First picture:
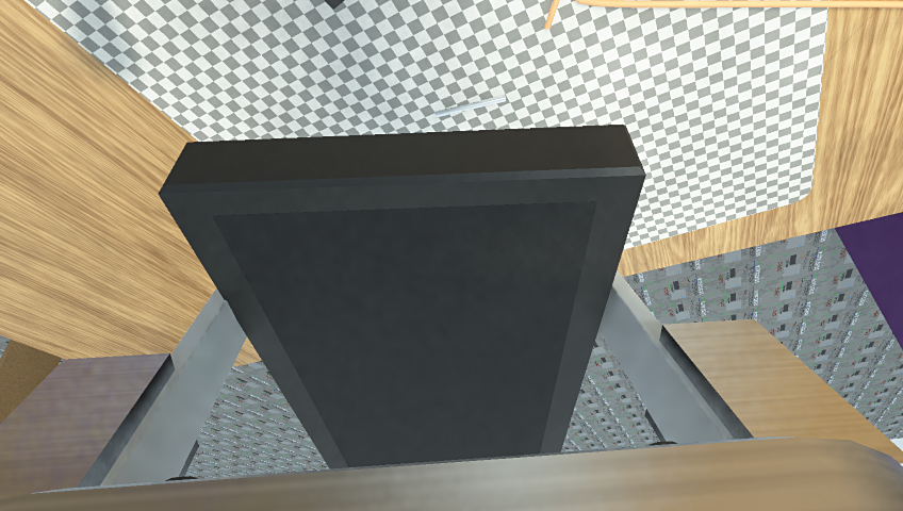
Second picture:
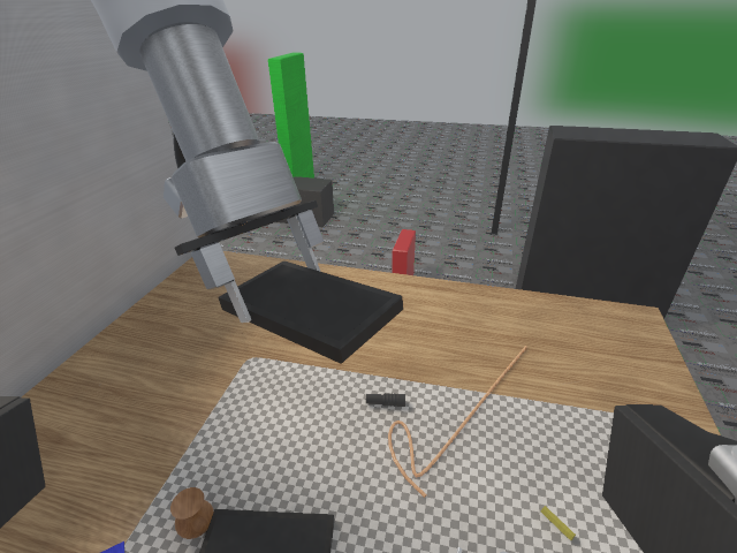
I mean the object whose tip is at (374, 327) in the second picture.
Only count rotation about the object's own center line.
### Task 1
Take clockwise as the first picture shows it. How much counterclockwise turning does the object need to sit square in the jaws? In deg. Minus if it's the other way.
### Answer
4
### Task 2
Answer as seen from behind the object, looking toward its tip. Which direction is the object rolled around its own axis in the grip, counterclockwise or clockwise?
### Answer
clockwise
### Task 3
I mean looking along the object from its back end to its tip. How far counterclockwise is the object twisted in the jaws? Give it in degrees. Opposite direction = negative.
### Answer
-4
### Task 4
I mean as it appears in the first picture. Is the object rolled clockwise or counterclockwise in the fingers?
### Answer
clockwise
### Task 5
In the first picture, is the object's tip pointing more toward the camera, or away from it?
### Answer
away
